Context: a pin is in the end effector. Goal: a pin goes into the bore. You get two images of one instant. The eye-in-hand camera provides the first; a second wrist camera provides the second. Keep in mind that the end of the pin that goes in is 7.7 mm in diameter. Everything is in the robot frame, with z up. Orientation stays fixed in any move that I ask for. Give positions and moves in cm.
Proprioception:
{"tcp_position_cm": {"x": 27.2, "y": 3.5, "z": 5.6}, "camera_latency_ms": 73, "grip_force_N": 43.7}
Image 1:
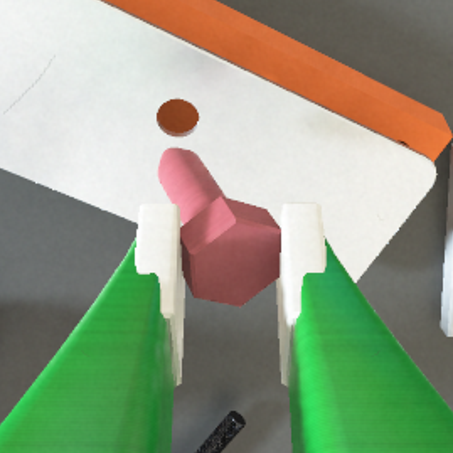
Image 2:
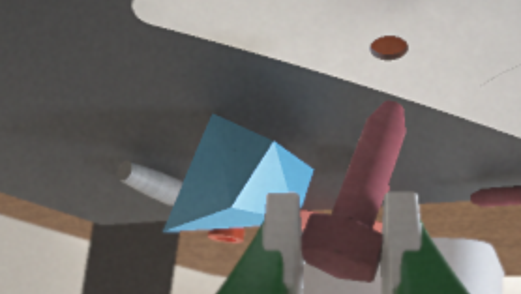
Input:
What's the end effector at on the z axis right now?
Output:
5.6 cm
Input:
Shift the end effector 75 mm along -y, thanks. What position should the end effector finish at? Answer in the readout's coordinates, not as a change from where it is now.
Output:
{"x": 27.2, "y": -4.0, "z": 5.6}
